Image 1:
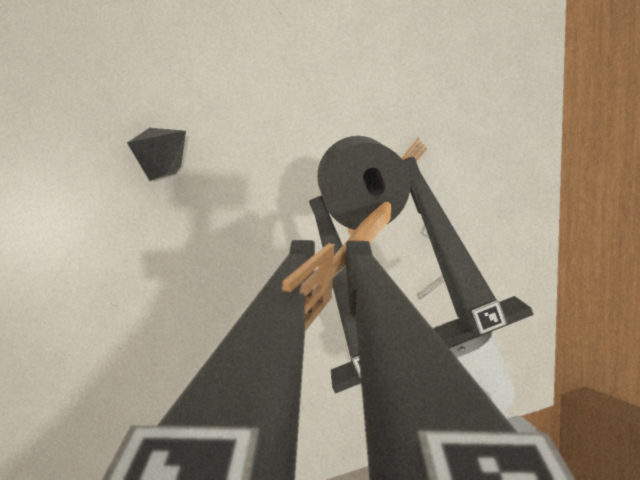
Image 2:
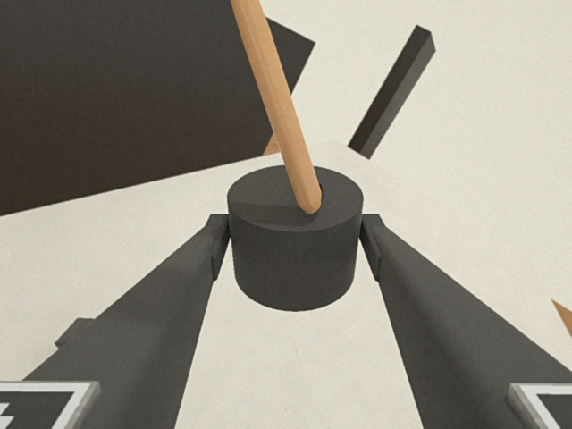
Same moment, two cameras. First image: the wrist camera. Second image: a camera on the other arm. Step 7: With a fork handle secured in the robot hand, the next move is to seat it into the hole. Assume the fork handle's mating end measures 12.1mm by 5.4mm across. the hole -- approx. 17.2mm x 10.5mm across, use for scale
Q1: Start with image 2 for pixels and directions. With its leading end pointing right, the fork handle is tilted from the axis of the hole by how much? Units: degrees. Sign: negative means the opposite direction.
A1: 19
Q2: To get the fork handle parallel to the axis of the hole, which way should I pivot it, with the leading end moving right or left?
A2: Left
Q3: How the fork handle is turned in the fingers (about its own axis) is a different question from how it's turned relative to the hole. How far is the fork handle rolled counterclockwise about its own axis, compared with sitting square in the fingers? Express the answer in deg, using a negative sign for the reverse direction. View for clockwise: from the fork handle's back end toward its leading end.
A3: -1
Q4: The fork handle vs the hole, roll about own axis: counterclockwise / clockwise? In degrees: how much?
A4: Clockwise, 24°
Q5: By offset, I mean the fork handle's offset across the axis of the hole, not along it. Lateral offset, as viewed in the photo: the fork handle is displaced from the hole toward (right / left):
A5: Right
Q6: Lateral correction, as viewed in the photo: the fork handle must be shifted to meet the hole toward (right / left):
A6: Left
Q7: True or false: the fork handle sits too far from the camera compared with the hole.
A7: False
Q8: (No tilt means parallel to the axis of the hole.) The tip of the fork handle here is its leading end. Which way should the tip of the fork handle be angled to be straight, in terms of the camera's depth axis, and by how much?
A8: Away from the camera, 13°
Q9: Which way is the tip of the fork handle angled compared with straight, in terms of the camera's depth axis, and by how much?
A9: Toward the camera, 13°
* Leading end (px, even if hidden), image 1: [387, 211]
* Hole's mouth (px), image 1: [374, 182]
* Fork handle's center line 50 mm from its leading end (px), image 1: [369, 229]
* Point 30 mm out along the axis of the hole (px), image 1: [386, 195]
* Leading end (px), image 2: [313, 209]
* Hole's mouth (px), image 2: [308, 190]
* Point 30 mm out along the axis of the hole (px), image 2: [311, 112]
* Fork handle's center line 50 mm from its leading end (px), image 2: [263, 57]
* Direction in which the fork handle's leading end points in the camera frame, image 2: [0.32, 0.90, 0.28]
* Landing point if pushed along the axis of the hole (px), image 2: [313, 216]
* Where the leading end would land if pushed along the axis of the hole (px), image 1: [386, 209]
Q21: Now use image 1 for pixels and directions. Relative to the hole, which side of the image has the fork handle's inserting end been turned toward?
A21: Right
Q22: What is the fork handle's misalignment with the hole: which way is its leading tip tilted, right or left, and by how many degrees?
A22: Right, 23 degrees
